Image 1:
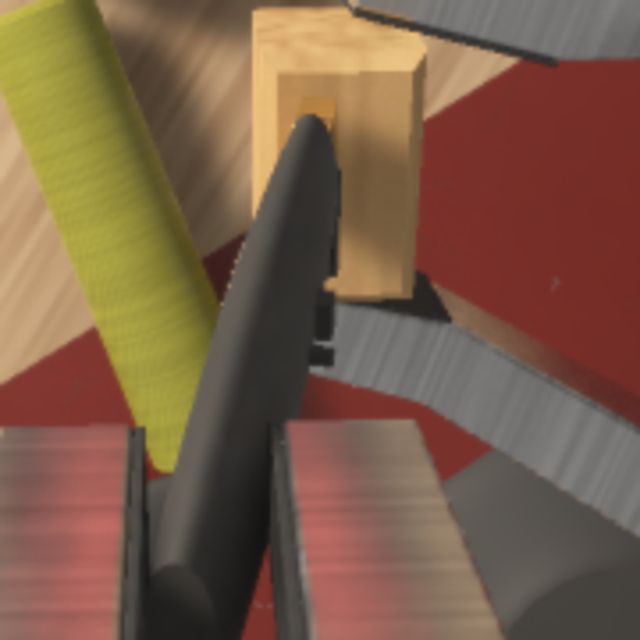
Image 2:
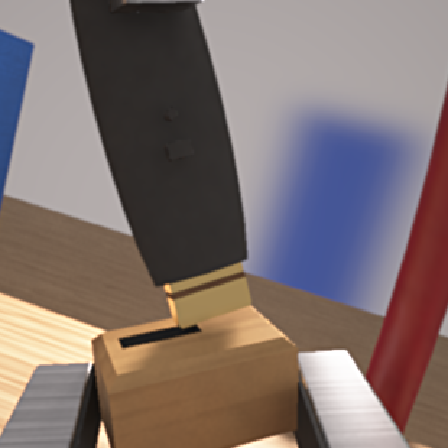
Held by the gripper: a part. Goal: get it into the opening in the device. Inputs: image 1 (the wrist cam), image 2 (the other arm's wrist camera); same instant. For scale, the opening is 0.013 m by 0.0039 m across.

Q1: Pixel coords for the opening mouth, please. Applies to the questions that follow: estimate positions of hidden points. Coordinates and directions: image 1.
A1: (321, 224)

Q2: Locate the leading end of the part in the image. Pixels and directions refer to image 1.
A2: (320, 148)

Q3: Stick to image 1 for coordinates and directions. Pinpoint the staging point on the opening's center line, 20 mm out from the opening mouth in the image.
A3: (344, 324)

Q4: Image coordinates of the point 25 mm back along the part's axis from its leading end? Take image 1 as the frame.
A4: (280, 293)

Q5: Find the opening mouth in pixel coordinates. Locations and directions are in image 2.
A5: (160, 335)

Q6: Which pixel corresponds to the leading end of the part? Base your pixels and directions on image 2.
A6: (213, 315)

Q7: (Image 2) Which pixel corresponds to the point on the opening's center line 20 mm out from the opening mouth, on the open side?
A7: (149, 213)

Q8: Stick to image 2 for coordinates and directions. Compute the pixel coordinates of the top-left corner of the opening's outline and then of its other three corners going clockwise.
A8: (117, 338), (194, 321), (202, 331), (122, 349)

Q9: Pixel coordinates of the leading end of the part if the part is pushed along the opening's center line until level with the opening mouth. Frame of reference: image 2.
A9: (214, 321)

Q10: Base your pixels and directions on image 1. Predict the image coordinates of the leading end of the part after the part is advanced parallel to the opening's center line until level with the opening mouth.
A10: (319, 143)

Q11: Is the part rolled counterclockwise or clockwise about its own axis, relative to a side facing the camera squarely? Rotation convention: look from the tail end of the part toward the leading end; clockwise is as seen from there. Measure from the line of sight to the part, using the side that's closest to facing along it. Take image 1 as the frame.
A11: Counterclockwise

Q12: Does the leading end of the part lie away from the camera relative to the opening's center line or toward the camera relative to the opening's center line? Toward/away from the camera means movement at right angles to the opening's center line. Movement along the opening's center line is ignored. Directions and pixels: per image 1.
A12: Toward

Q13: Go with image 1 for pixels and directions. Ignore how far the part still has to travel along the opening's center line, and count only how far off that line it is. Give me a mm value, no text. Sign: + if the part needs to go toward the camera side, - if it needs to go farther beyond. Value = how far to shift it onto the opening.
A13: -9.2

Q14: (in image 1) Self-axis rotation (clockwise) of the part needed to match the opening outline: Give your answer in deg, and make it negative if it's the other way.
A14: 0

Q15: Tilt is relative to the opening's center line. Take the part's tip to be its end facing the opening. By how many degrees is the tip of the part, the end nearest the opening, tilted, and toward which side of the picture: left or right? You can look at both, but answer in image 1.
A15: 15° to the right

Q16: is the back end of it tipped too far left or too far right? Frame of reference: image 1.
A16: left

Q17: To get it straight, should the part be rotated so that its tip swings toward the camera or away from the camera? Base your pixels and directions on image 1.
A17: Away from the camera

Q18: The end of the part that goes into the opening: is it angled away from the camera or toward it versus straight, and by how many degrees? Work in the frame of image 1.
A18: Toward the camera, 4°
